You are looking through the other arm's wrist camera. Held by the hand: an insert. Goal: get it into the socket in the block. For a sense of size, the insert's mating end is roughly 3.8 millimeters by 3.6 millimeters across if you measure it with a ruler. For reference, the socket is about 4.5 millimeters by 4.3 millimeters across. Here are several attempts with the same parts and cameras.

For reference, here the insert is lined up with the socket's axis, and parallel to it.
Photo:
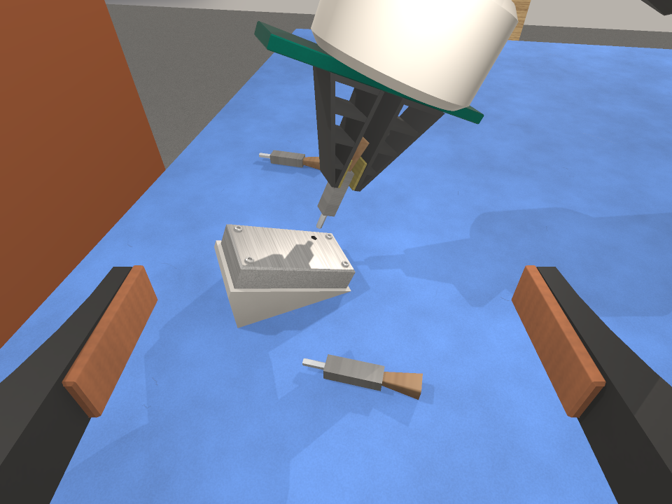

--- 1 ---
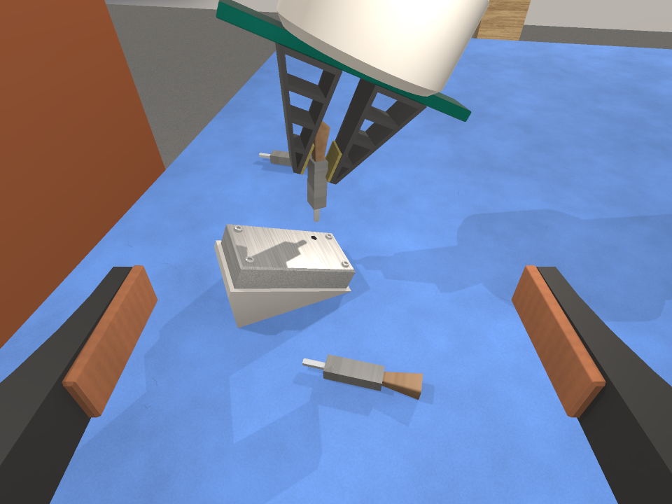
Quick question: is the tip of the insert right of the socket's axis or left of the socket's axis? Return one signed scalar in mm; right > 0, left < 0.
-3

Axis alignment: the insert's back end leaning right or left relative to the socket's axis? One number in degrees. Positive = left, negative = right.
18
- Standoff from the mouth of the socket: 12 mm

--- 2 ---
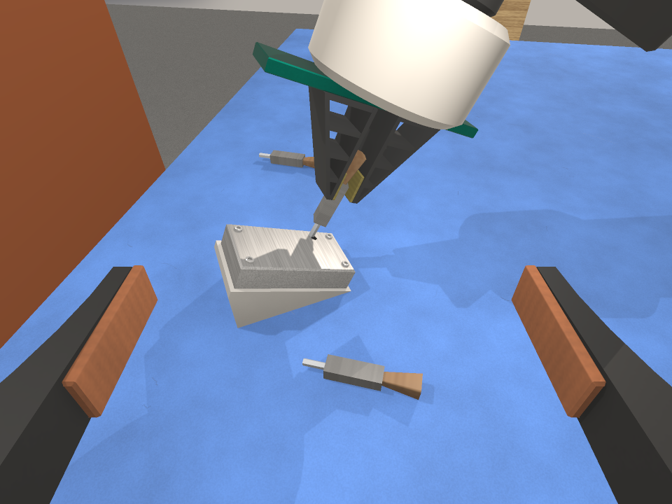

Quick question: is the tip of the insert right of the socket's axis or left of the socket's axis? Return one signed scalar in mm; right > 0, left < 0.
-2

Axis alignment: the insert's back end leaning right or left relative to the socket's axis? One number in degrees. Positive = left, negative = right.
-5
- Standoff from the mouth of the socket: 1 mm

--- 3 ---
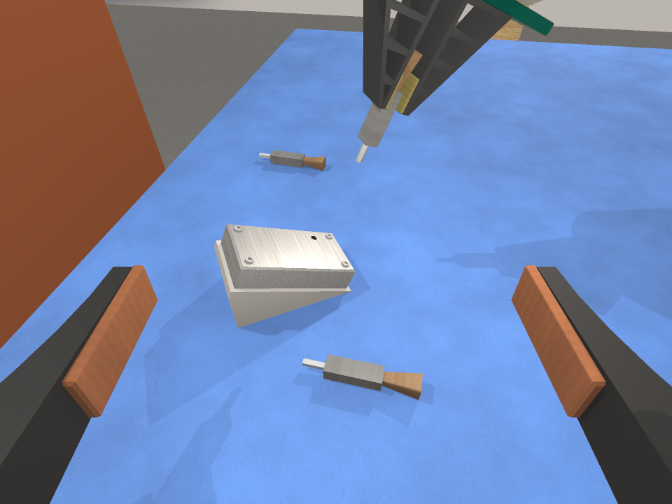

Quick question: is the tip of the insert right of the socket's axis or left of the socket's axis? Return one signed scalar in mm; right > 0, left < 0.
5

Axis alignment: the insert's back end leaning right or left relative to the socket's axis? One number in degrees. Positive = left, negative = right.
0
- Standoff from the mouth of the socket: 57 mm

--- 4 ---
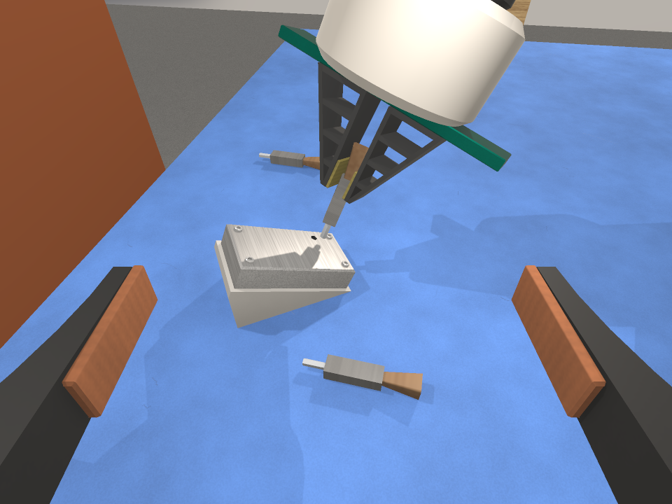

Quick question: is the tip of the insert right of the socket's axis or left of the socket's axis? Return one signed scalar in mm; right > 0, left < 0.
5

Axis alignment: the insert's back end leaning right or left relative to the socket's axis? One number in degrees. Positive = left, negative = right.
1
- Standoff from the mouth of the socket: 5 mm

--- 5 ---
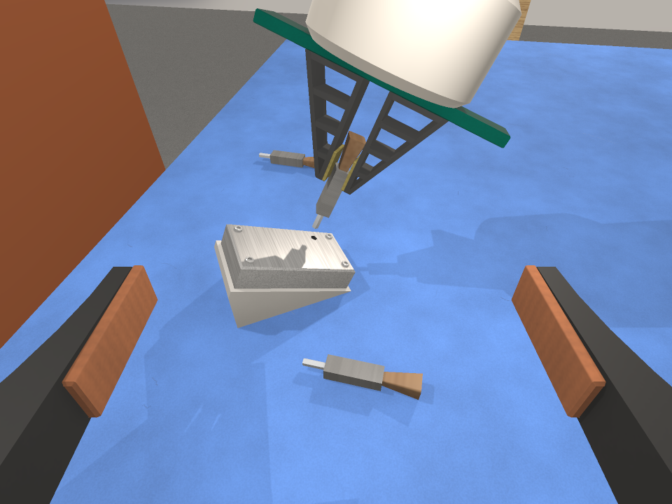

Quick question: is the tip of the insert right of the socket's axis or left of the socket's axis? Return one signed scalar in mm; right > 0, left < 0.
-2

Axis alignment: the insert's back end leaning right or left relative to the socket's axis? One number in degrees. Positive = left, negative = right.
-1
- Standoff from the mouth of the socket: 10 mm
